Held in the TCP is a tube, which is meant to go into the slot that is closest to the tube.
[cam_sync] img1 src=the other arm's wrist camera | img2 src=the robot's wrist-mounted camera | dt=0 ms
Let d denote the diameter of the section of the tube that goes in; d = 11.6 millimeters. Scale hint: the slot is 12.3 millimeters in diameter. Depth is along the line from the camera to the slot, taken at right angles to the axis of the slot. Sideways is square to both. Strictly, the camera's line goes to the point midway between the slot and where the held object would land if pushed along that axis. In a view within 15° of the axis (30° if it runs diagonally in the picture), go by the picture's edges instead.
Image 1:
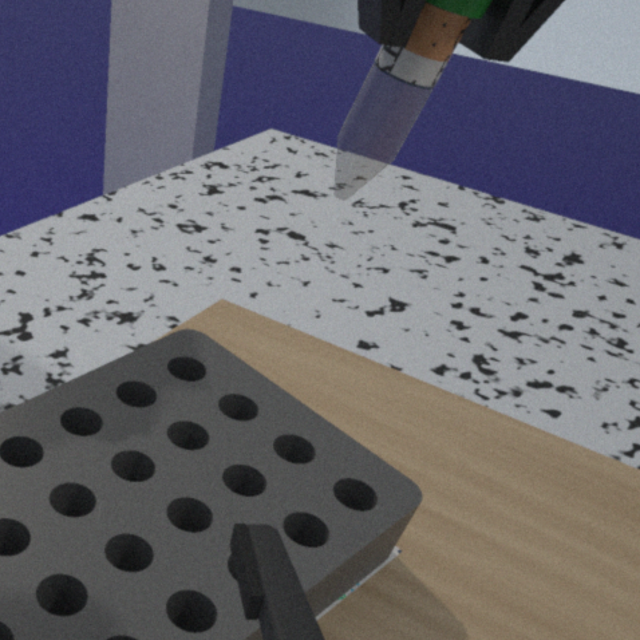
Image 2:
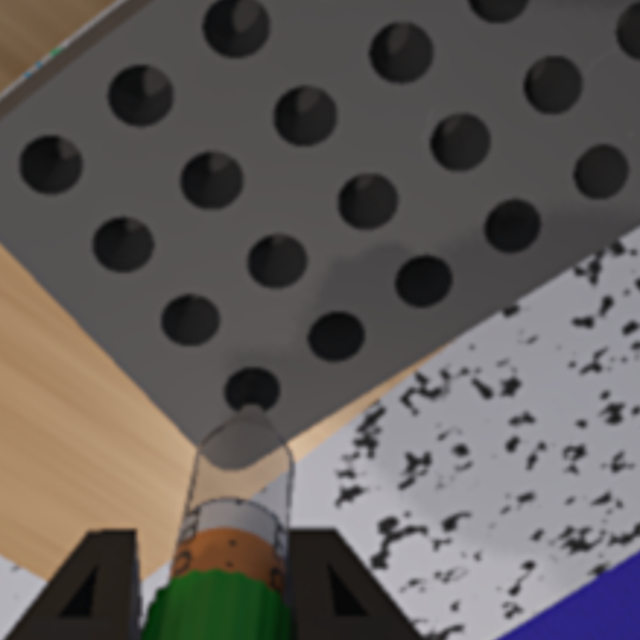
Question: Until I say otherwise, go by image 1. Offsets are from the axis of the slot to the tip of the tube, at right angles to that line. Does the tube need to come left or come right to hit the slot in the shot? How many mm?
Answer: Right, 1 mm

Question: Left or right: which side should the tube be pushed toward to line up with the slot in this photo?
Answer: right

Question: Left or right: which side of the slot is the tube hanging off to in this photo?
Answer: left

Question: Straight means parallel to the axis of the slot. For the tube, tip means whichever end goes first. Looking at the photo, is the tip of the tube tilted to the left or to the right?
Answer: To the left.

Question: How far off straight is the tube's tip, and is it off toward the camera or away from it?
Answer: 5°, toward the camera
